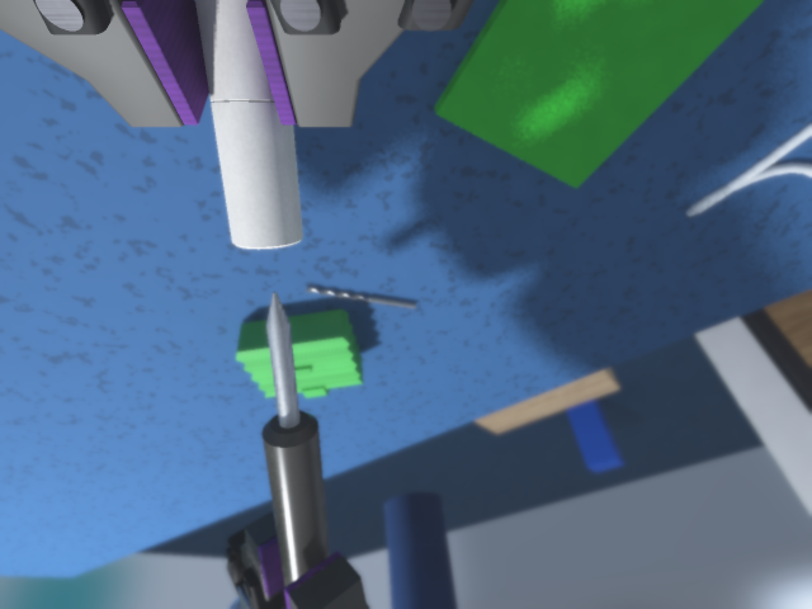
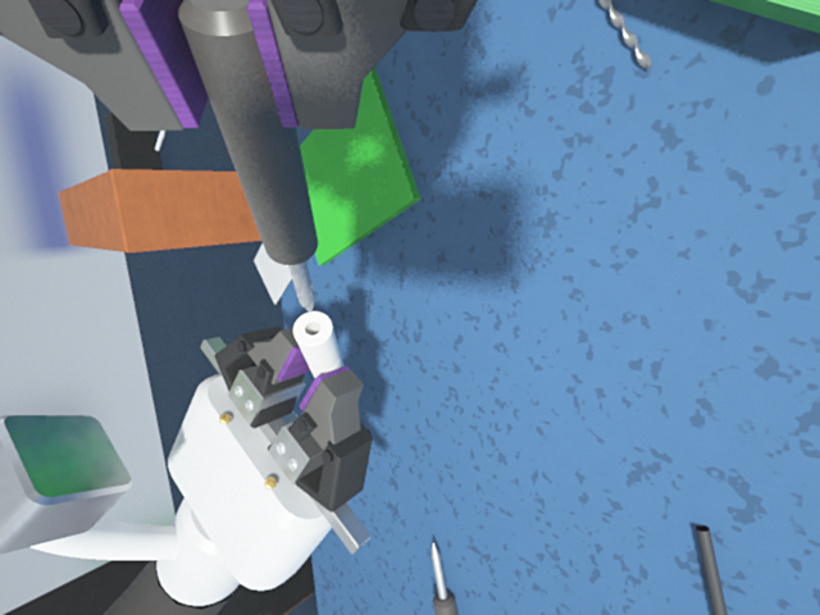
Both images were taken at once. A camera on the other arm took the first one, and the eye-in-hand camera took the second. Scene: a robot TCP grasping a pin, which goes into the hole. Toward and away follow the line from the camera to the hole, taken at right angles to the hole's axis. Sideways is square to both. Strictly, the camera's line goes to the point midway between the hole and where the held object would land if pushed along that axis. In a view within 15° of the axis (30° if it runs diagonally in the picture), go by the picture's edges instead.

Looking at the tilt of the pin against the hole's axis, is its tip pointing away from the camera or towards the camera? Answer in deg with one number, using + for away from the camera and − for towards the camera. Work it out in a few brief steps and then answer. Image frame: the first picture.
Tip at (274, 292)
50 mm back along its center line: (296, 479)
If it were straight, that would be at (297, 485)
The difference has a component of 5.6 px away from the camera
At about 2.95 px/mm, that's 5.6 / 2.95 = 1.9 mm
Its tail end leans asin(1.9 / 50) = 2° that way, so its tip points towards the camera
Final answer: -2
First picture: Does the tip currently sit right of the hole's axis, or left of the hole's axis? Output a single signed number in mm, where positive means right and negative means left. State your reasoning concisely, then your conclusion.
Tip at (274, 292), hole at (268, 240)
Gap along the axis ≈ 10.8 mm
Pushed straight in, it lands at (268, 239)
Its miss has a component of 0.4 px left
Scale that way ≈ 5.51 px/mm
Offset = 0.4 / 5.51 = 0.1 mm
Final answer: -0.1
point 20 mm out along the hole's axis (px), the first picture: (280, 336)
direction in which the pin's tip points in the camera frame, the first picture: [0.01, -0.91, -0.41]
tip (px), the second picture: (310, 311)
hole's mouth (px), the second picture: (312, 327)
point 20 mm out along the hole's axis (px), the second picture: (301, 297)
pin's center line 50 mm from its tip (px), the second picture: (279, 197)
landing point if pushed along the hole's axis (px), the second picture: (316, 326)
